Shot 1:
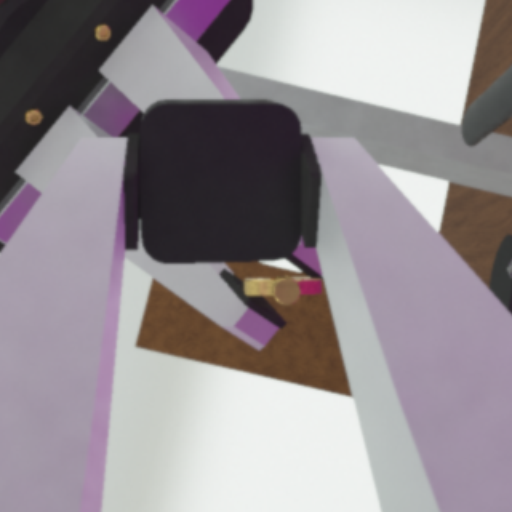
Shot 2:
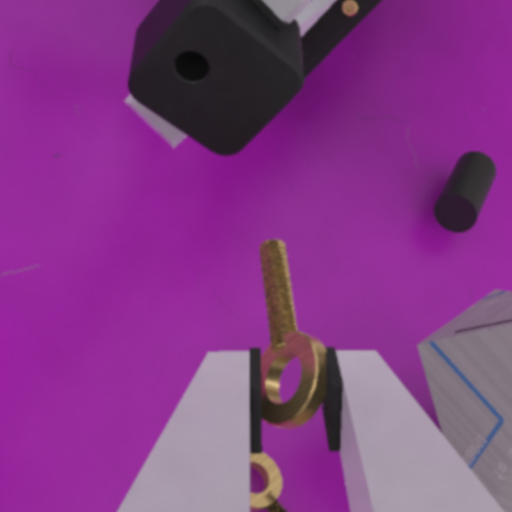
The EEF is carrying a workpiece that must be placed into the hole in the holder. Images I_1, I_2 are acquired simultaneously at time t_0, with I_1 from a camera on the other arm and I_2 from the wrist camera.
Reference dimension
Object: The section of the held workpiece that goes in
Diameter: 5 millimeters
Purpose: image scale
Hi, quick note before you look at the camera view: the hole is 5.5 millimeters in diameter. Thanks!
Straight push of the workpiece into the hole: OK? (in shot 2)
No. Swing the workpiece's back end 5 degrees left and 12 degrees toward the camera, pivoting on its leading end. Move the workpiece 14.3 mm left and 28.2 mm toward the camera. Then push it straight in.
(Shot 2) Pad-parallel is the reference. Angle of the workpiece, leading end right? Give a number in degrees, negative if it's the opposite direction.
-5
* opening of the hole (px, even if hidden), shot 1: (214, 139)
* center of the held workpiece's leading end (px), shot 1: (287, 291)
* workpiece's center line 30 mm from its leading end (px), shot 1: (282, 285)
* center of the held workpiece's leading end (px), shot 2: (272, 246)
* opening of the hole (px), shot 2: (191, 67)
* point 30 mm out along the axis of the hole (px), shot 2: (183, 179)
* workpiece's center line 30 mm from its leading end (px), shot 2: (291, 392)
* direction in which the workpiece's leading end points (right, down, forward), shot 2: [-0.15, -0.87, 0.47]
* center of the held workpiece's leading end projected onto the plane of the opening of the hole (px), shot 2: (270, 205)
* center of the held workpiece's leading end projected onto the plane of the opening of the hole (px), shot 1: (297, 308)
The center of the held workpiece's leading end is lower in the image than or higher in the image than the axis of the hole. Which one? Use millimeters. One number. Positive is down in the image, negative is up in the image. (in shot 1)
28.5
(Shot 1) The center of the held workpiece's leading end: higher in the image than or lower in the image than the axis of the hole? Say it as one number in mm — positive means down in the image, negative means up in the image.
28.5
